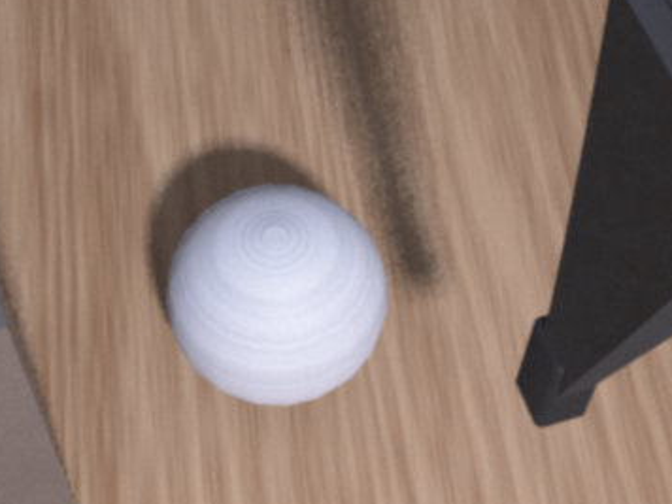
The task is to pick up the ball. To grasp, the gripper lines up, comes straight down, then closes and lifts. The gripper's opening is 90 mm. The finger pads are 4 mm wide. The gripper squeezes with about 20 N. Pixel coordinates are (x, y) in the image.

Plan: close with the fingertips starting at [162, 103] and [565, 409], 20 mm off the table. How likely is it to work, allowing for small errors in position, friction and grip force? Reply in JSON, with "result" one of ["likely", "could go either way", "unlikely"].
{"result": "could go either way"}
